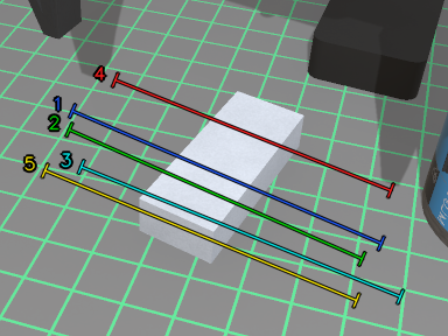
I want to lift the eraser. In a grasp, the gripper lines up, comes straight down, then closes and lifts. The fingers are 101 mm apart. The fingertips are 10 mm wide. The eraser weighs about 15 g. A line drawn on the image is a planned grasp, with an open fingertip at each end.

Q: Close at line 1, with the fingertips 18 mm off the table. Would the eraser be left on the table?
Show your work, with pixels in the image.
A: Open fingertips: [72, 110] and [381, 243]
Way in: clear.
Between the pads: nothing. They close 5 mm short of it.
Answer: Yes
